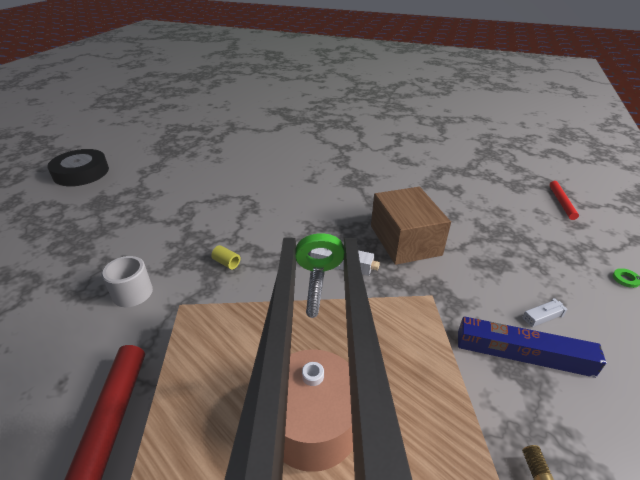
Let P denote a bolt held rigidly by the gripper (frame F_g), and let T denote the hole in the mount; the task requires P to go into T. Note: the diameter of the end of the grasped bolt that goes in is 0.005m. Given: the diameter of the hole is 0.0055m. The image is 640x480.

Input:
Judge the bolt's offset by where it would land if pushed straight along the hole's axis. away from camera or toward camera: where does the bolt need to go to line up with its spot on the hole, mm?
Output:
toward camera, 11.2 mm

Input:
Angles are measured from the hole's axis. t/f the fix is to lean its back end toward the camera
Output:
false

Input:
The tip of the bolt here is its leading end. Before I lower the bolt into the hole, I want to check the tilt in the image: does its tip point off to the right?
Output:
No

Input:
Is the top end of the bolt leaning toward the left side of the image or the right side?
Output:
Right side
